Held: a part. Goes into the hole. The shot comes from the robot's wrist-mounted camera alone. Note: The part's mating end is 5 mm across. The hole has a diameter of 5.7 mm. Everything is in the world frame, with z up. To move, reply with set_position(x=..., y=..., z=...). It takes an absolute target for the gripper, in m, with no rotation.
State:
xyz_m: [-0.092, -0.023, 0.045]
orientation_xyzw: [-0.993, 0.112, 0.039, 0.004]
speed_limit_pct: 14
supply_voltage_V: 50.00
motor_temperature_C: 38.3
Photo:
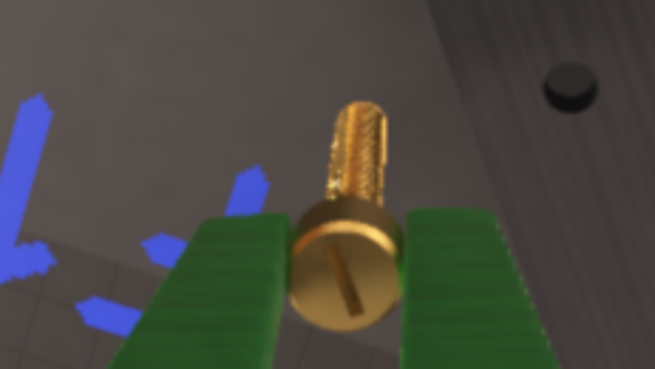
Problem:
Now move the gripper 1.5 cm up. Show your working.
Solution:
Now at [-0.092, -0.023, 0.045]
Move by [0.000, 0.000, 0.015]
x: -0.092 + 0.000 = -0.092
y: -0.023 + 0.000 = -0.023
z: 0.045 + 0.015 = 0.060
=> set_position(x=-0.092, y=-0.023, z=0.060)
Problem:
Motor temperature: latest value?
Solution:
38.3 C
